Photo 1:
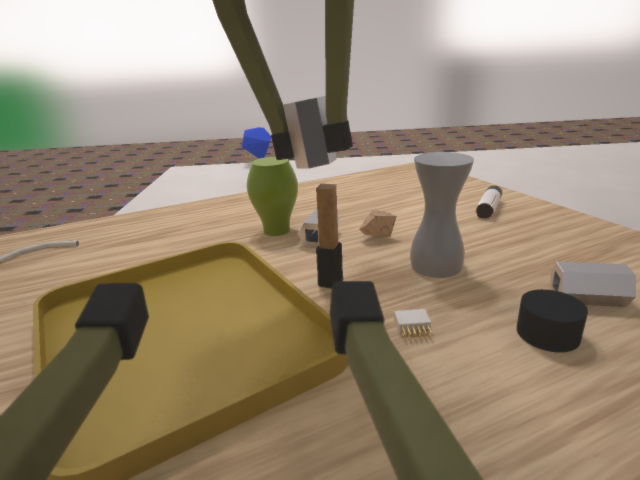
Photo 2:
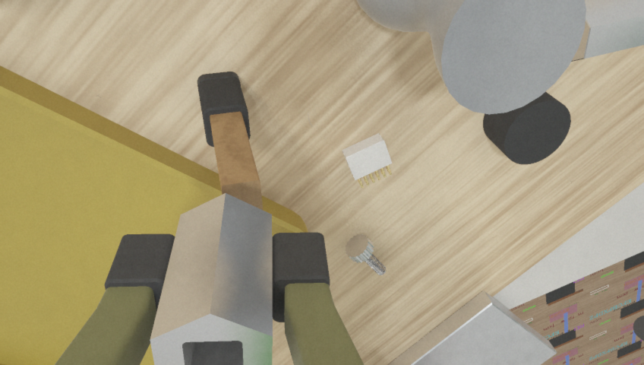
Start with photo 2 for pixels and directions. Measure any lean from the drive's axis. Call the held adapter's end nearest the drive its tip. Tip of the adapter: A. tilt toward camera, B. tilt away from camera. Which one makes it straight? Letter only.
A

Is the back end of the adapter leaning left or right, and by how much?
Left, 9°

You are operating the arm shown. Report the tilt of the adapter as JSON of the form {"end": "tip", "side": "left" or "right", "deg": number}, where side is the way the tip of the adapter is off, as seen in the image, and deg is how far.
{"end": "tip", "side": "right", "deg": 9}

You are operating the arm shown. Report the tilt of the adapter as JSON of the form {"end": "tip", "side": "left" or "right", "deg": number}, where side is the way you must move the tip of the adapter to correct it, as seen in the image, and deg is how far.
{"end": "tip", "side": "left", "deg": 9}

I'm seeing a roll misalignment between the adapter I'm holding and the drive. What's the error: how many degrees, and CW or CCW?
4° CW

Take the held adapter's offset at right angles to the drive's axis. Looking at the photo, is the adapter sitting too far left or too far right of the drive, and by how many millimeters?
Too far left, 4.9 mm

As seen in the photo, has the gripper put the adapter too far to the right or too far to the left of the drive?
It has put it too far to the left.
